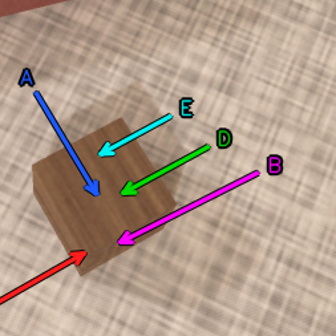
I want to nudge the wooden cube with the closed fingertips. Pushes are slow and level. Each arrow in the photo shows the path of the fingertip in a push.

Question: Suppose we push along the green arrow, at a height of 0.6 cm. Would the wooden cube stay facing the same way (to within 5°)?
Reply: Yes.
